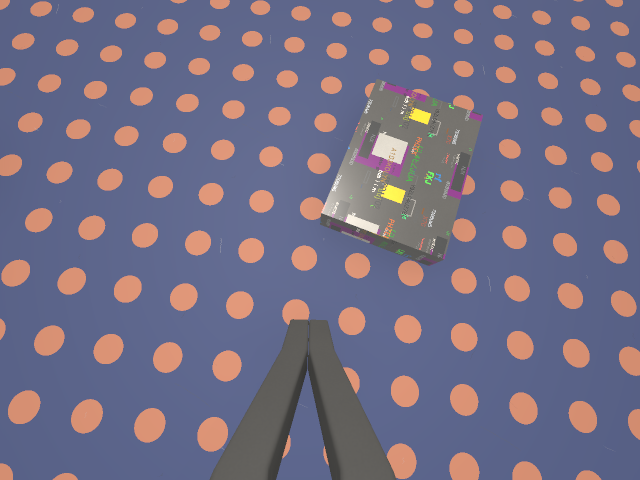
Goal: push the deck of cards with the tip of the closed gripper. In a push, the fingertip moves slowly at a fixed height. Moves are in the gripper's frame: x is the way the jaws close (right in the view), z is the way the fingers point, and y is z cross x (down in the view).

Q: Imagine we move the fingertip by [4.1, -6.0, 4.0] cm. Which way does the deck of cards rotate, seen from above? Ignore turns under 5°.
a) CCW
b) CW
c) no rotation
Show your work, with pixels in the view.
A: The push goes from [308, 330] to [384, 197].
In the view, it goes mostly up.
The center of mass is at [402, 169]. Projected to the push's height, it's at [405, 164].
The push's line passes through the center of mass.
Pushing up, through the center of mass, slides it with almost no turn.
Answer: c
